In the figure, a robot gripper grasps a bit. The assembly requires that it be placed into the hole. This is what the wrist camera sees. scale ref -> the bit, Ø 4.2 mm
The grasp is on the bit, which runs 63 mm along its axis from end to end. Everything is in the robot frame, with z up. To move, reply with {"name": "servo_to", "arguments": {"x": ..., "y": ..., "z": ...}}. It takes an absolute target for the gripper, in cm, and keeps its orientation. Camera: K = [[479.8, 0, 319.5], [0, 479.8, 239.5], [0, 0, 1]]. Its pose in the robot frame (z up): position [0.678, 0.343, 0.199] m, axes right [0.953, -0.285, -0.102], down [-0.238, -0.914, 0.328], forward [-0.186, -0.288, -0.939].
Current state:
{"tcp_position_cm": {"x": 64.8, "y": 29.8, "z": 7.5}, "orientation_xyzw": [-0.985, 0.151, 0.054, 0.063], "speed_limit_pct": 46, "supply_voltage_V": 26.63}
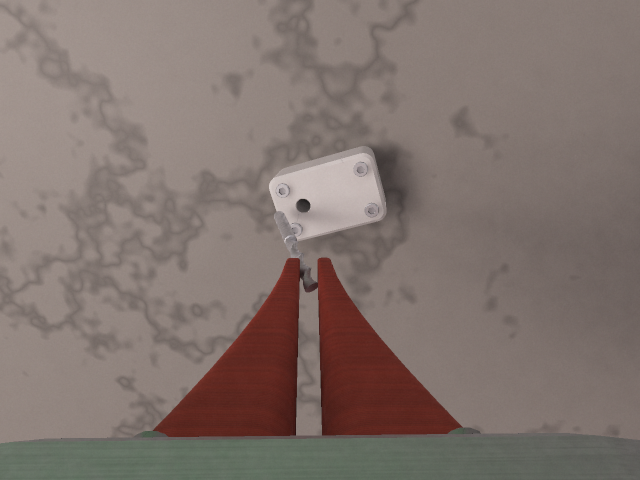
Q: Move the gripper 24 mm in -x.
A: {"name": "servo_to", "arguments": {"x": 62.4, "y": 29.8, "z": 7.5}}

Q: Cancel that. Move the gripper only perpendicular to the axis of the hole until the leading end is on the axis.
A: {"name": "servo_to", "arguments": {"x": 65.7, "y": 29.8, "z": 7.5}}
